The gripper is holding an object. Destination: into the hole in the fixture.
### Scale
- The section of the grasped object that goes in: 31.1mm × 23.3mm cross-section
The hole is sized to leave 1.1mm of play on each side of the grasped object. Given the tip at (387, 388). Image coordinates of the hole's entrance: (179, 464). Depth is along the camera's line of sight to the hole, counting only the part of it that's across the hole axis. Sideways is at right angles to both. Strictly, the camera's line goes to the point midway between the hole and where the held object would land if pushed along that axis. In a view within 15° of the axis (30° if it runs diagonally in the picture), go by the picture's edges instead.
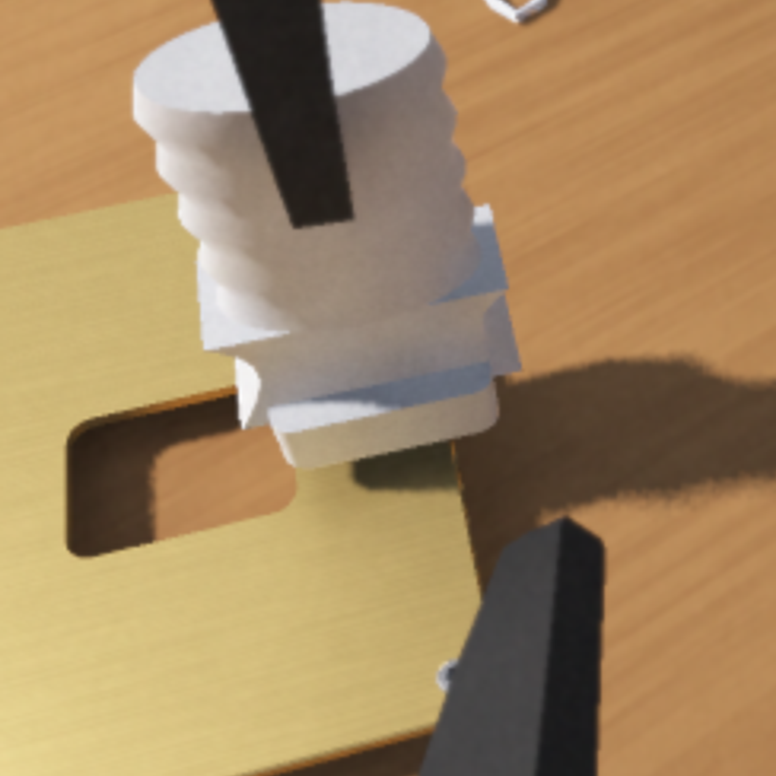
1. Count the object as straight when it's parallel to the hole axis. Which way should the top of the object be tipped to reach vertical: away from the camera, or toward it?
away
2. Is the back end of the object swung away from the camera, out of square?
No
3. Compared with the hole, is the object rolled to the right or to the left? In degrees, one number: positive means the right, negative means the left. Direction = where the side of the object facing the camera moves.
0
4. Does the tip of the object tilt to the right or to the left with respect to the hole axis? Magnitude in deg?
1 degree left
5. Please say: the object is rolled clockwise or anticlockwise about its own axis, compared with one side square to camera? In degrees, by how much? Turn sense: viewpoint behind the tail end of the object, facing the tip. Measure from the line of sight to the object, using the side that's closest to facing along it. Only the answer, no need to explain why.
6 degrees clockwise
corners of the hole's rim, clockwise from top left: (66, 423), (284, 373), (299, 507), (65, 564)
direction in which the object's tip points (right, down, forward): [-0.02, 0.58, 0.82]
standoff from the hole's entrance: 6 mm
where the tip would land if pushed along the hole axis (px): (395, 410)
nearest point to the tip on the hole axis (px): (167, 443)
